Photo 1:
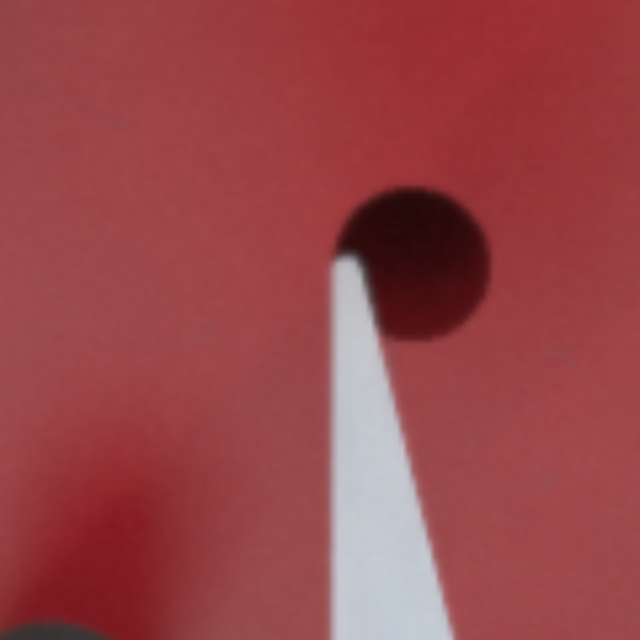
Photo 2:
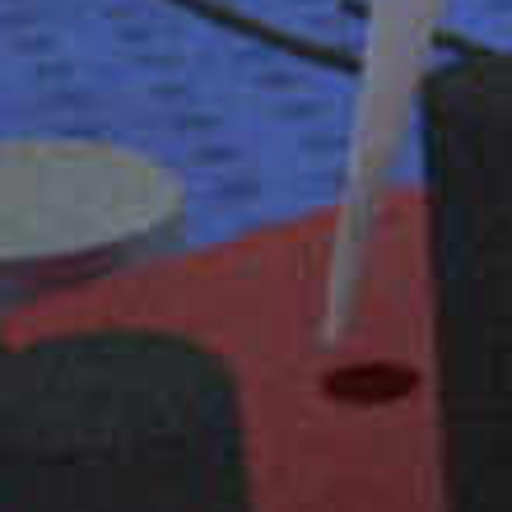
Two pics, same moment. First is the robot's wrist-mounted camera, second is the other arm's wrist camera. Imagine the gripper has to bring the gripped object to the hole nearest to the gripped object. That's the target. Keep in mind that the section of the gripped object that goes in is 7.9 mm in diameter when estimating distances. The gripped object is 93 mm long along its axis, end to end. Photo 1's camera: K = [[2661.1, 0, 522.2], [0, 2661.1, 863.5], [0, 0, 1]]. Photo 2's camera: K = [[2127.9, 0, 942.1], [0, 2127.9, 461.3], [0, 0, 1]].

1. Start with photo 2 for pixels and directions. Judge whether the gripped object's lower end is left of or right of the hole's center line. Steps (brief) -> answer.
Tip at [331, 339], hole at [371, 382]
Gap along the axis ≈ 5.7 mm
Pushed straight in, it lands at [336, 396]
Its miss has a component of 36.1 px left
Scale that way ≈ 11.27 px/mm
Offset = 36.1 / 11.27 = 3.2 mm
Answer: Left
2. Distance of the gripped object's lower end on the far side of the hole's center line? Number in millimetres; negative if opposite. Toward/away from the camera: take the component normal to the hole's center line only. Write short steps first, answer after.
Photo 2: tip at [331, 339], hole at [371, 382]
Photo 1: tip at [345, 269], hole at [412, 265]
Let g be the gap along the axis, d the offset away from photo 2's camera, and s the offset to the right in photo 2
s ≈ -3.2 mm
In photo 2 it looks 4.1 mm out along the axis: 0.91 g + 0.42 d = 4.1
In photo 1 it looks -3.8 mm across the axis (right is positive): 0.79 d + 0.61 s = -3.8
Solving: g = 5.6 mm, d = -2.3 mm
Answer: -2.3
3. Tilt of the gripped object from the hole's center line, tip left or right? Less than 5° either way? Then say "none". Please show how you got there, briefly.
Tip at [331, 339]
30 mm back along its center line: [400, 28]
If it were straight, that would be at [302, 11]
The difference has a component of 96.6 px right
At about 12.34 px/mm, that's 96.6 / 12.34 = 7.8 mm
Its tail end leans asin(7.8 / 30) = 15° that way, so its tip points left
Answer: Left
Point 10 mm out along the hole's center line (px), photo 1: [410, 314]
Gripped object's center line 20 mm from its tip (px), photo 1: [370, 467]
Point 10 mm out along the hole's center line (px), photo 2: [363, 282]
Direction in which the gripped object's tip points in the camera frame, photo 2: [-0.32, 0.85, 0.43]
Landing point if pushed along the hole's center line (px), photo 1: [349, 243]
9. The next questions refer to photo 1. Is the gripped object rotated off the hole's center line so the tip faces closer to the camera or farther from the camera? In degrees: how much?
14° closer
